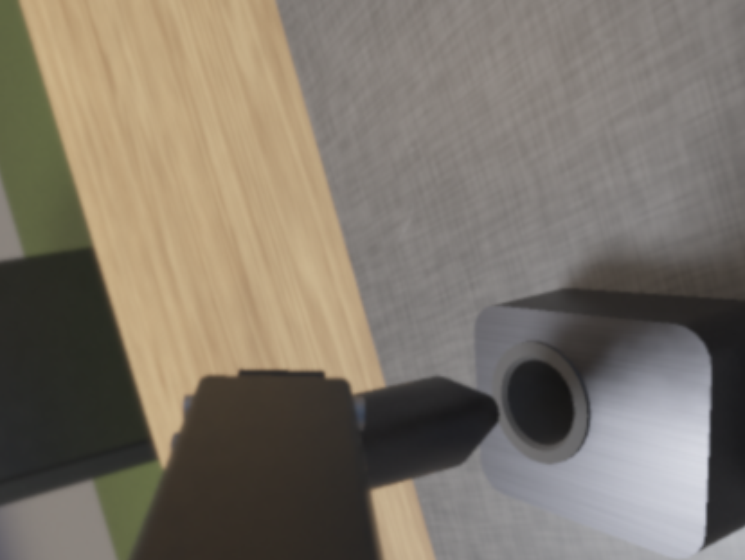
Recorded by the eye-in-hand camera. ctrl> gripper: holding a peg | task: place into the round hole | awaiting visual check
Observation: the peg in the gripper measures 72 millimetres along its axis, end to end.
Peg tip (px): (488, 410)
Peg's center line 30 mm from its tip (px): (376, 438)
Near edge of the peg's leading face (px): (498, 407)
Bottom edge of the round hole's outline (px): (551, 446)
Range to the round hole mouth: 19.2 cm
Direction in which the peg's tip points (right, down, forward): [0.88, -0.21, 0.43]
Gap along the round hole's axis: 0.013 m
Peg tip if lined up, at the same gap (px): (493, 418)
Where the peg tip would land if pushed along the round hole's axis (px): (530, 396)

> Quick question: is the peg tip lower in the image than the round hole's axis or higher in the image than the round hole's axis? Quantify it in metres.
Higher, 0.002 m

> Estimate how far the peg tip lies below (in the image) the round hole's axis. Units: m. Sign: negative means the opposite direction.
-0.002

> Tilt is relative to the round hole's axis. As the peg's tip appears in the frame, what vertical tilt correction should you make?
Tip tilted up

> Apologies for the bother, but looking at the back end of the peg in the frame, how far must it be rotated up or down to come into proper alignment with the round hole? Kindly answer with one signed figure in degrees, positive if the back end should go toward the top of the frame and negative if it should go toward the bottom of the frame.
-4°

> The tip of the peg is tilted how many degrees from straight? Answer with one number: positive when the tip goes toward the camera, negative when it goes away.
+2°

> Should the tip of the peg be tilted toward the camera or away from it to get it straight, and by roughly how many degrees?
Away from the camera, 2°

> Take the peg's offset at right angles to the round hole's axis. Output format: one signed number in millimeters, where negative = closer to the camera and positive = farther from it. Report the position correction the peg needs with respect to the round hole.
-1

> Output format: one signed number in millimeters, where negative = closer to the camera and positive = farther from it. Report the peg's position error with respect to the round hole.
1
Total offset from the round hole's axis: 0.002 m
